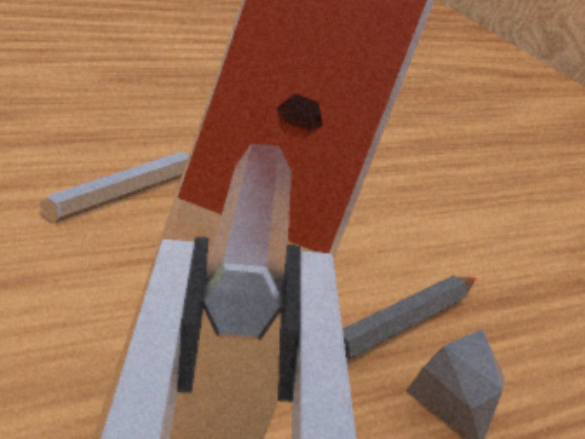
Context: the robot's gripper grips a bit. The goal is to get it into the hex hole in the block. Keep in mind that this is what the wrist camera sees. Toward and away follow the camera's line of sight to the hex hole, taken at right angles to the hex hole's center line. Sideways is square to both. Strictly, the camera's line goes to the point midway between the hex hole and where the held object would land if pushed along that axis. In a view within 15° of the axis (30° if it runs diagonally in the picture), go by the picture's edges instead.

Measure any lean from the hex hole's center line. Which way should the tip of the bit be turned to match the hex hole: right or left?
Right

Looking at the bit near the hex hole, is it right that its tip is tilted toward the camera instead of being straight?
No

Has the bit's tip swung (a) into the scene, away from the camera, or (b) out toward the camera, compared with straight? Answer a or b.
a

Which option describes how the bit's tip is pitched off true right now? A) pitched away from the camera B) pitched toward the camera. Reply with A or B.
A

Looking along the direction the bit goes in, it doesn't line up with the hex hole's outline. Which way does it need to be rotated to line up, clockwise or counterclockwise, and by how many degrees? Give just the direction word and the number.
clockwise 15

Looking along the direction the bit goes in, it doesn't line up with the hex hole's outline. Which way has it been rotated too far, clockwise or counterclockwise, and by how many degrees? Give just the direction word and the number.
counterclockwise 15

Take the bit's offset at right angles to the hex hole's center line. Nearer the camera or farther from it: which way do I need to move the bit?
Farther from it.
